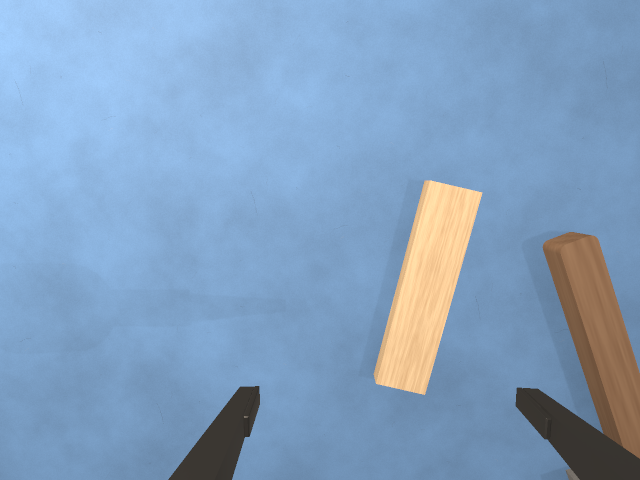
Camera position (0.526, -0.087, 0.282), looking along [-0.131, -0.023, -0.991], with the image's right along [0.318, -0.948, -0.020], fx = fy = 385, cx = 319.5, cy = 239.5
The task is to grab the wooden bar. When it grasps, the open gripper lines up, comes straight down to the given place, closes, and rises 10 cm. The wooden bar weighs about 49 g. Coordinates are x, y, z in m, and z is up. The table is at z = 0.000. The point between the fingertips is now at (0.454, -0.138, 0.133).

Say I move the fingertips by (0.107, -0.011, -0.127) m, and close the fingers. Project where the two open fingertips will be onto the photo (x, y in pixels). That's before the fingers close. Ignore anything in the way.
(351, 170) and (501, 169)

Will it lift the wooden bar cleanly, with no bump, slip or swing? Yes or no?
No

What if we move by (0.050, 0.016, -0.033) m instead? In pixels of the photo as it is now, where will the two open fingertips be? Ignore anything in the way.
(270, 256) and (490, 255)

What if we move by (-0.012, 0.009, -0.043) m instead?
(250, 367) and (450, 368)

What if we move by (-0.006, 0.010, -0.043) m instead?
(253, 356) and (454, 357)
